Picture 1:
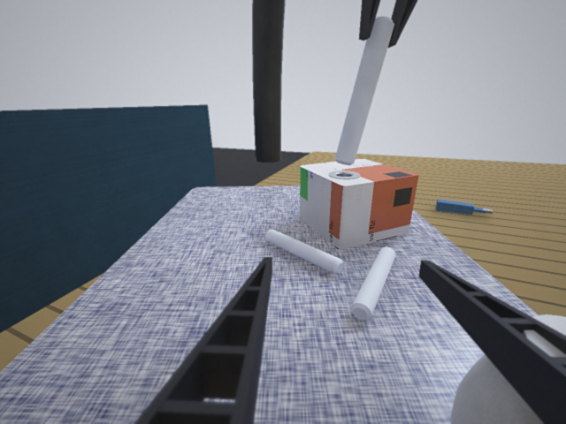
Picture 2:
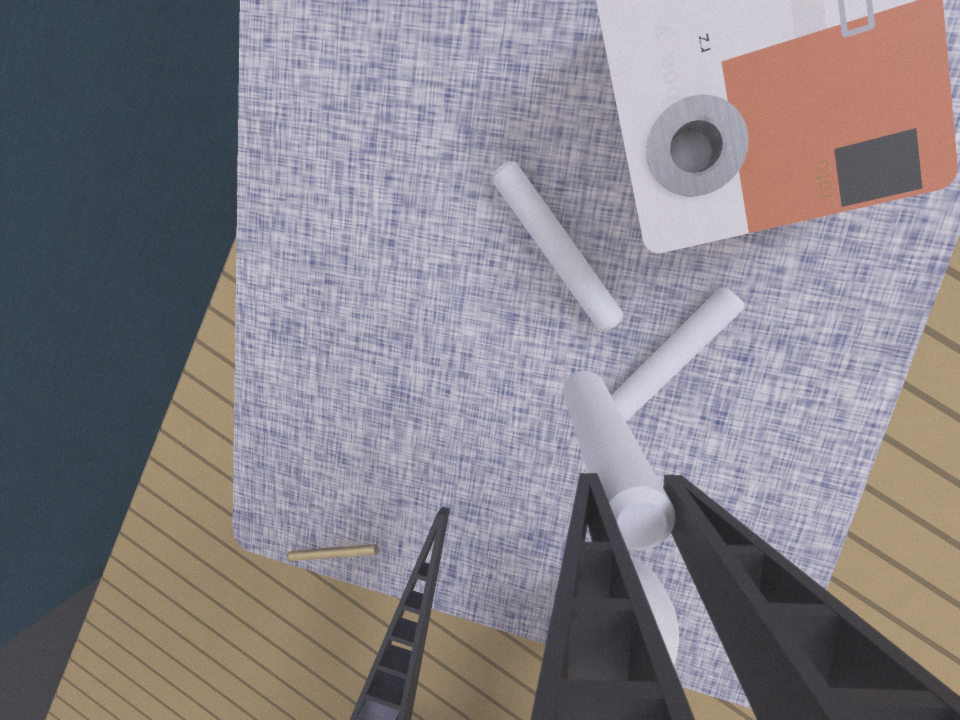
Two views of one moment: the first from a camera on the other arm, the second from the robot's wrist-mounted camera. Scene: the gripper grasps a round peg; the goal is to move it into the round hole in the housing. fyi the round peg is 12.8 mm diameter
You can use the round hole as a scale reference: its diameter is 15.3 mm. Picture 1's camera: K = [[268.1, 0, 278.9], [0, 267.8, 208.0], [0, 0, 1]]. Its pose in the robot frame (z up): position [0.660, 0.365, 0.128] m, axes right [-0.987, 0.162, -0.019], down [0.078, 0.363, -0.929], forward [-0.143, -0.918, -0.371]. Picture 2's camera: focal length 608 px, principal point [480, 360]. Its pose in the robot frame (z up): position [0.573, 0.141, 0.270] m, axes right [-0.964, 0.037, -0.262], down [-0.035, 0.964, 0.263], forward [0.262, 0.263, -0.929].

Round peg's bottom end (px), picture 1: [343, 163]
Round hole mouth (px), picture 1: [344, 174]
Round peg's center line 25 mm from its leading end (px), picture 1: [354, 124]
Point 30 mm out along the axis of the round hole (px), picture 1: [346, 142]
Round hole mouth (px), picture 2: [696, 146]
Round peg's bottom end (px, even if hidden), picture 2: [583, 389]
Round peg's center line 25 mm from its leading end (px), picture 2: [595, 416]
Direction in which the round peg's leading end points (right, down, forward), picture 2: [0.04, -0.24, 0.97]
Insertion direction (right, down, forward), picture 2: [0.26, -0.26, 0.93]
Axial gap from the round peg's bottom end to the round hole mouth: 27 mm
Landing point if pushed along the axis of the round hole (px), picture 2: [591, 365]
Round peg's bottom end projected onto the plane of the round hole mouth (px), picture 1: [340, 202]

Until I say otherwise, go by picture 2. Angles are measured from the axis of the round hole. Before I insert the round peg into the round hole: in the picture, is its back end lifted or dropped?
Lifted

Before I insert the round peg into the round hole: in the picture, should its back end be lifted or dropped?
Dropped

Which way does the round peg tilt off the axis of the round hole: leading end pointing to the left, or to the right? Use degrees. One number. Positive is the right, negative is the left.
-12.9

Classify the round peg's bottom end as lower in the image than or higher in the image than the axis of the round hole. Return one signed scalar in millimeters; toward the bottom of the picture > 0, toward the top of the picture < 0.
72

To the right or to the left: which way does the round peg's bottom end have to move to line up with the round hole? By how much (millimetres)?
28 mm right

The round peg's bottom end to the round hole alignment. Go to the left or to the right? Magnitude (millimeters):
28 mm right
